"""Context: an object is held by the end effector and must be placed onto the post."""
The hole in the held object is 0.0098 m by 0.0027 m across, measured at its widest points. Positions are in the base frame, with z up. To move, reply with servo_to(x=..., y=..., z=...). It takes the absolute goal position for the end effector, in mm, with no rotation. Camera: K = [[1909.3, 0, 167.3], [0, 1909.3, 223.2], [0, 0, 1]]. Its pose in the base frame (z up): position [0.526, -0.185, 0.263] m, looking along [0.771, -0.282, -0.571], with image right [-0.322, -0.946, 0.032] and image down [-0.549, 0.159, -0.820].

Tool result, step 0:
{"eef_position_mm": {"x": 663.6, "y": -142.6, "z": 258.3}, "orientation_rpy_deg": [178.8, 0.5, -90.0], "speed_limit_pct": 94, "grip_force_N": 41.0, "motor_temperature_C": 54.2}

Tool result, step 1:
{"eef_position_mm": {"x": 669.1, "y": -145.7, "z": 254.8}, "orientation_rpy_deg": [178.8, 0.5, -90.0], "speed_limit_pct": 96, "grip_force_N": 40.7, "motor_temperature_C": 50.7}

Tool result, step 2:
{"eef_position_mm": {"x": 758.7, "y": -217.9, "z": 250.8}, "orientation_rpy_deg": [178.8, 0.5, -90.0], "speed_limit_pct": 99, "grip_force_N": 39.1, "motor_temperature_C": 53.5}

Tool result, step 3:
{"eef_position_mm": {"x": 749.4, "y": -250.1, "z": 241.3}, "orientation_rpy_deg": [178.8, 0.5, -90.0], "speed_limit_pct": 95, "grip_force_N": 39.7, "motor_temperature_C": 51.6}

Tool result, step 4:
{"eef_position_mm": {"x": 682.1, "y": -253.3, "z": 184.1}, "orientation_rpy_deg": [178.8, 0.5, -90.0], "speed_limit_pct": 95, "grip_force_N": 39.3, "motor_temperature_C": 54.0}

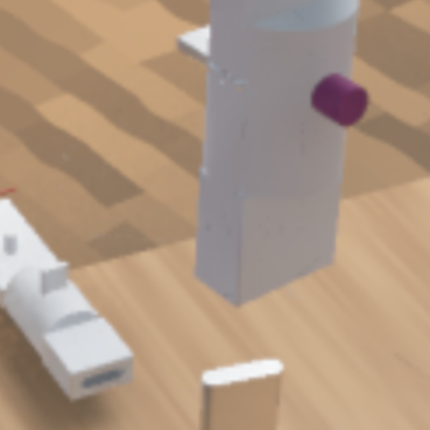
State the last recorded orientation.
[178.8, 0.5, -90.0]
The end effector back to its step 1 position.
servo_to(x=669.1, y=-145.7, z=254.8)
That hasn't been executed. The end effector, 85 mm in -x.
servo_to(x=597.1, y=-253.3, z=184.1)
